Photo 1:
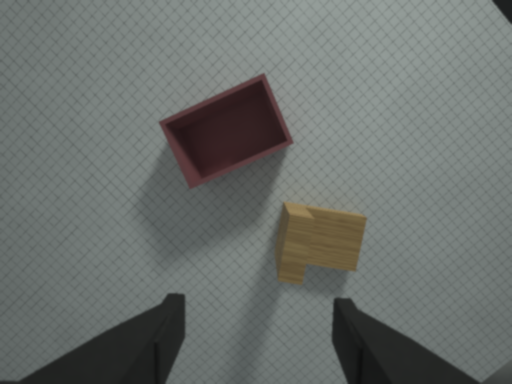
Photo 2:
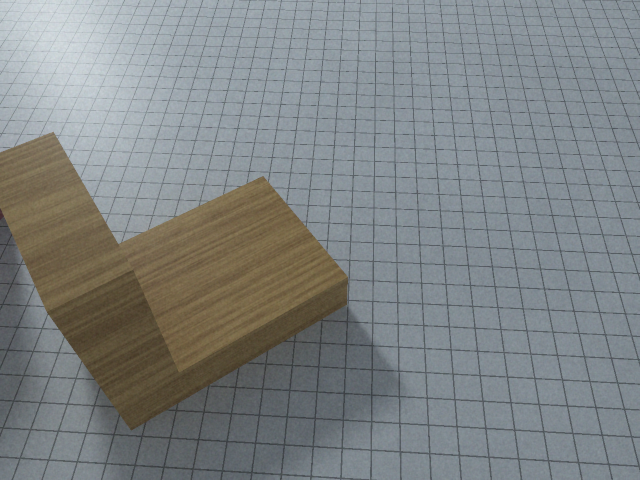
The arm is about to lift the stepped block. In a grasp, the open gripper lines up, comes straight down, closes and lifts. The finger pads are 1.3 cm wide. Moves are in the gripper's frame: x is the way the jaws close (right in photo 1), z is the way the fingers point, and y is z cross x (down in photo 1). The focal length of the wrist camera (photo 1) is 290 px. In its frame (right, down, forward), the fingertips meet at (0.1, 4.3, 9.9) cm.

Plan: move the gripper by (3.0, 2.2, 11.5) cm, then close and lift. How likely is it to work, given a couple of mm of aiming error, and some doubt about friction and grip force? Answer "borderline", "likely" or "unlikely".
unlikely
